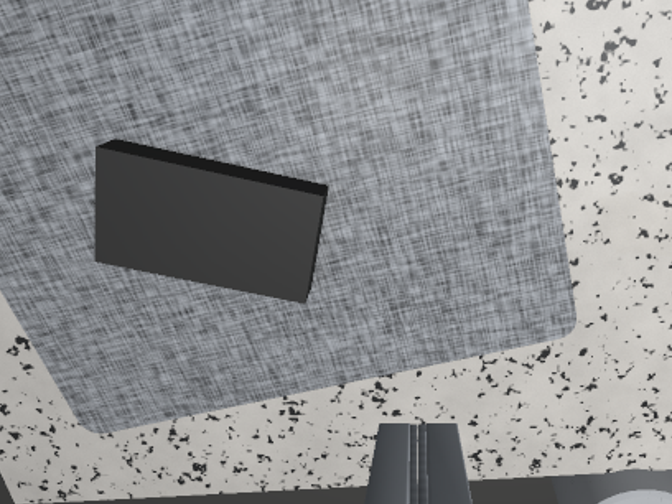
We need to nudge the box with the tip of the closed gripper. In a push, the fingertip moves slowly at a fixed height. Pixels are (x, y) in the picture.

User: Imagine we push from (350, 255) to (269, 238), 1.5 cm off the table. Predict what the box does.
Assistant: It slides along with almost no turn.
